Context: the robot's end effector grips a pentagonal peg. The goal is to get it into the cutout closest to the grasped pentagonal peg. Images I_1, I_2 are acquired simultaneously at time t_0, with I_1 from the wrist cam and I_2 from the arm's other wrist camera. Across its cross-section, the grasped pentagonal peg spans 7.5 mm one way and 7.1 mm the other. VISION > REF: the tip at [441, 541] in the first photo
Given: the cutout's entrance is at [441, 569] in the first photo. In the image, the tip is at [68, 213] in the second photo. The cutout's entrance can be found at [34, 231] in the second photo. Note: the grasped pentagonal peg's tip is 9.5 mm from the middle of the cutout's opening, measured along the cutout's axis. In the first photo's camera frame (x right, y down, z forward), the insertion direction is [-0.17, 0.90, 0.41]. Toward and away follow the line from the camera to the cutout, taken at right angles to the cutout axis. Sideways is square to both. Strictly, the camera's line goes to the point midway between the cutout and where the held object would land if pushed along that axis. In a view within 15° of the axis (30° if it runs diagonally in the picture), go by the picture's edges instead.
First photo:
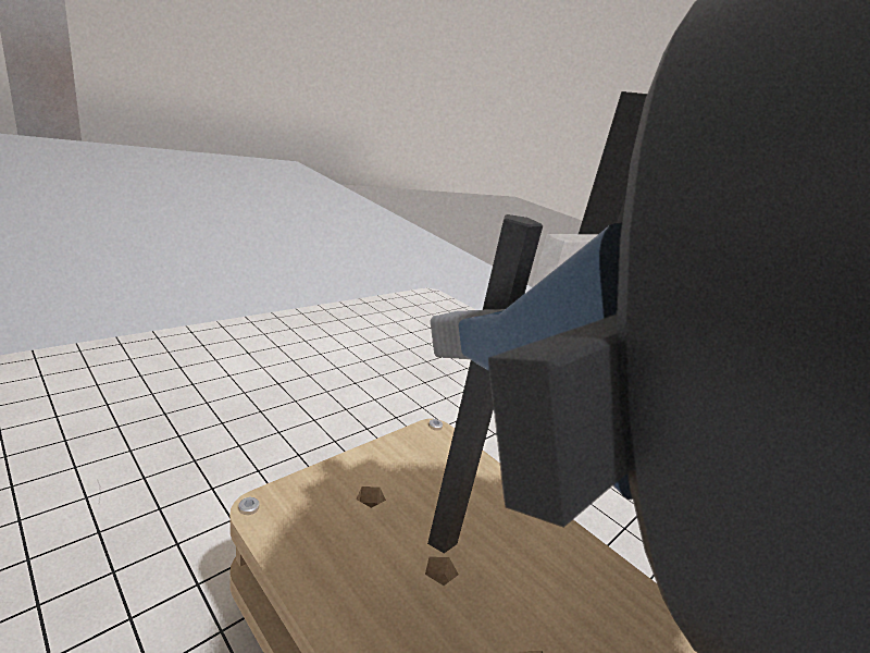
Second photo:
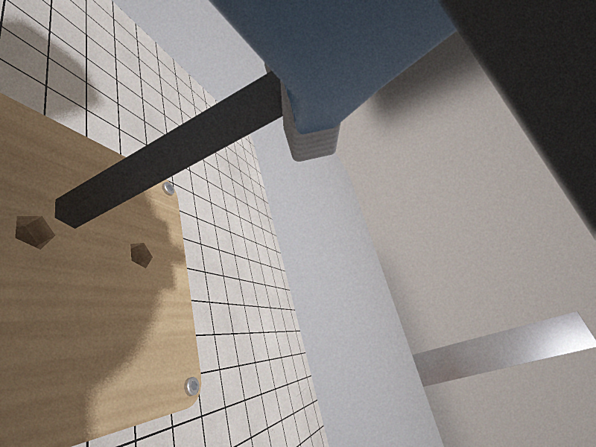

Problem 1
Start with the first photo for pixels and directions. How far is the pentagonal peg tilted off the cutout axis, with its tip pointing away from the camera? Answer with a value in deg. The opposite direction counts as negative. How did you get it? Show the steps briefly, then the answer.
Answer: If it were straight, the pentagonal peg would be seen about 43° from end-on
It's seen about 43° from end-on
Its back end leans 43 - 43 = 0°
=> 0
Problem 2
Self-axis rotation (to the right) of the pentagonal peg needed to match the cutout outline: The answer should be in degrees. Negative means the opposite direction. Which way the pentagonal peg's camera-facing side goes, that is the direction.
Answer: 0
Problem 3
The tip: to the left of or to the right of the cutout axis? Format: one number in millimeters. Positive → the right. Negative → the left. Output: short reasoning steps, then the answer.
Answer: Tip at [441, 541], cutout at [441, 569]
Gap along the axis ≈ 9.5 mm
Pushed straight in, it lands at [434, 567]
Its miss has a component of 6.7 px to the left
Scale that way ≈ 3.97 px/mm
Offset = 6.7 / 3.97 = 1.7 mm
=> -1.7
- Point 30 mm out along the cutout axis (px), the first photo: [464, 479]
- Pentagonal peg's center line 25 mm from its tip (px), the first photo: [461, 461]
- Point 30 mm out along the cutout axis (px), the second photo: [130, 176]
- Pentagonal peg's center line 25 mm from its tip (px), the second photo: [151, 166]
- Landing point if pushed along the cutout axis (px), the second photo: [41, 228]
